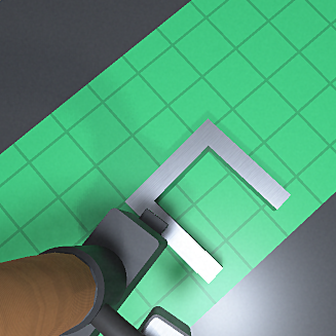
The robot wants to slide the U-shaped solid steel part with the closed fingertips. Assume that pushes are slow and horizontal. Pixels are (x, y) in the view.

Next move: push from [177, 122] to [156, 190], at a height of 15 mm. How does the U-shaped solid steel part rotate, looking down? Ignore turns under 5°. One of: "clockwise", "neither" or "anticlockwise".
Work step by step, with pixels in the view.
In the view, it goes mostly down.
The center of mass is at [200, 191].
The push's line passes left of the center of mass.
Pushing down, left of the center of mass, turns it counterclockwise.
Answer: anticlockwise
